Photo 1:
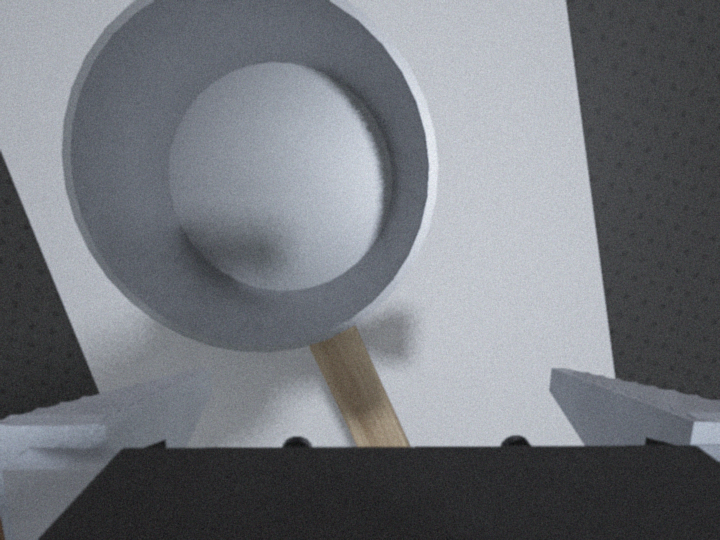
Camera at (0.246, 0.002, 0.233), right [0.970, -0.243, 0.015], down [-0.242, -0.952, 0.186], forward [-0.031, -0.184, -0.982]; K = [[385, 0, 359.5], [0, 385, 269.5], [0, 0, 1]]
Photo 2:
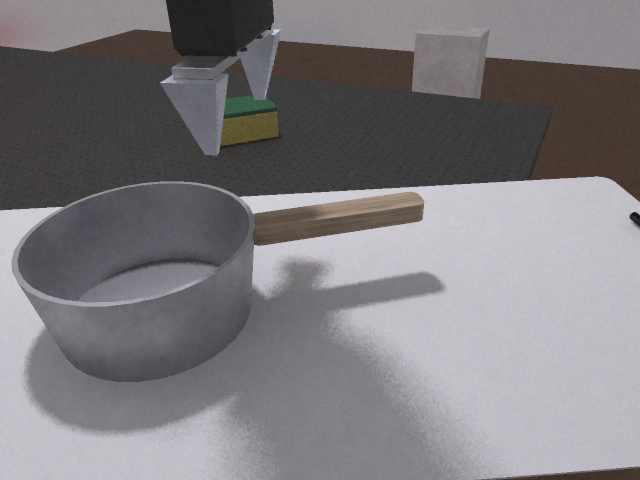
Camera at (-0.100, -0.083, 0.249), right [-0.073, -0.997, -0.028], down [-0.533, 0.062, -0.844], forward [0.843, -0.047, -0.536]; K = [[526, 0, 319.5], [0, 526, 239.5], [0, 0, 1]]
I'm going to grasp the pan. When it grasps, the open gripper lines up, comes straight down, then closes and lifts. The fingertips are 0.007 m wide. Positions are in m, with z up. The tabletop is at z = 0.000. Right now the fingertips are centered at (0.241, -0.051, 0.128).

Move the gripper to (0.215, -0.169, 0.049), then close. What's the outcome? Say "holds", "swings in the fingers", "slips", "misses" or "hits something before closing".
swings in the fingers

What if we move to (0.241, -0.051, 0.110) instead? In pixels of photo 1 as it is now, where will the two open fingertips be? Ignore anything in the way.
(231, 354) and (523, 354)

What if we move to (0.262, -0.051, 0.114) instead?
(291, 343) and (591, 343)

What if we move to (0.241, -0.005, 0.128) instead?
(157, 225) and (524, 227)

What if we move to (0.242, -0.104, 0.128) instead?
(267, 530) and (577, 528)

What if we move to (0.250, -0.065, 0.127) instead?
(258, 413) and (584, 412)

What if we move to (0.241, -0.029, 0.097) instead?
(224, 286) and (498, 287)

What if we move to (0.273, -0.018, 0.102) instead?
(300, 235) and (588, 236)
